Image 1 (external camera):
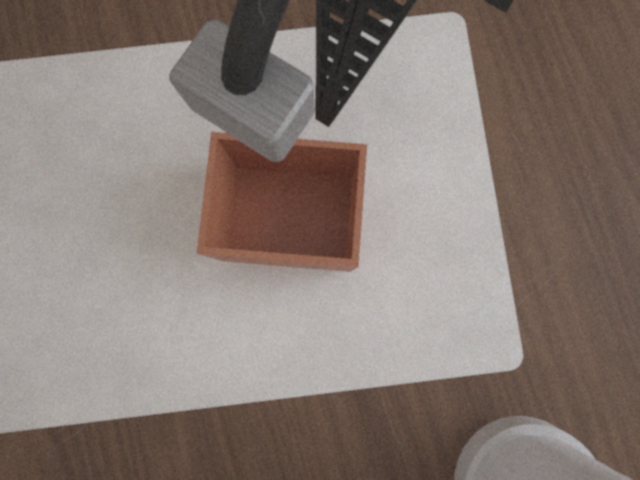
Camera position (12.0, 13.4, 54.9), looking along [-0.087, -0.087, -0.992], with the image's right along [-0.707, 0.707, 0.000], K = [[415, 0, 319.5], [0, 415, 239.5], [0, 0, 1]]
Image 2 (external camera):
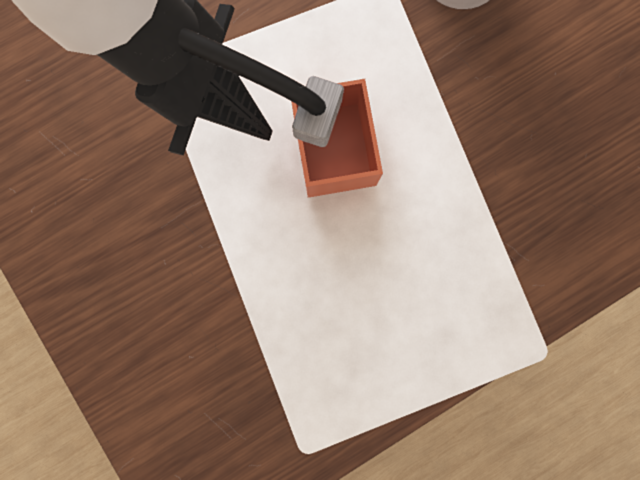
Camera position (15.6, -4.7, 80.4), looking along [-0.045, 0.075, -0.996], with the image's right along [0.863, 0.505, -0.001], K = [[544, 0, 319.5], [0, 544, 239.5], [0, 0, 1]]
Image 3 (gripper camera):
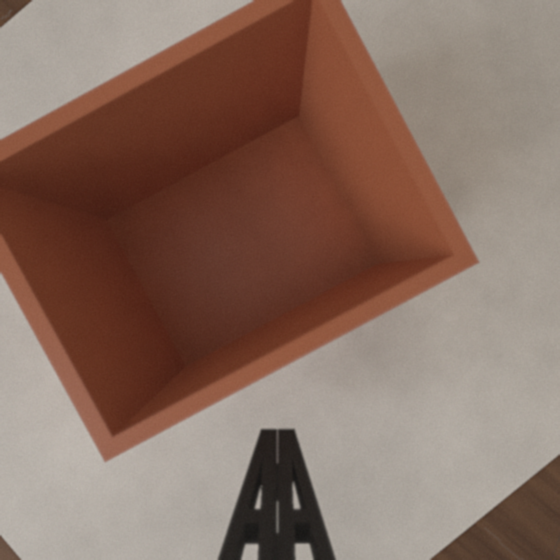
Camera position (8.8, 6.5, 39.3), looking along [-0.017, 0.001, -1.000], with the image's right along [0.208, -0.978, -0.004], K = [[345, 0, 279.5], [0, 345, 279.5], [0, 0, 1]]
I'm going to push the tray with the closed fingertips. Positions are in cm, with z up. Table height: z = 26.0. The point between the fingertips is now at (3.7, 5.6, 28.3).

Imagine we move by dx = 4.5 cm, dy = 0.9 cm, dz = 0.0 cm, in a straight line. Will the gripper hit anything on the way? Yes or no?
Yes

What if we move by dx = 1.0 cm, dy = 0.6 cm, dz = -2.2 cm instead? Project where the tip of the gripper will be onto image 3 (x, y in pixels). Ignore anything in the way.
(267, 380)

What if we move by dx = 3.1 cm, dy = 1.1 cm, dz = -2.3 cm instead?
(267, 324)
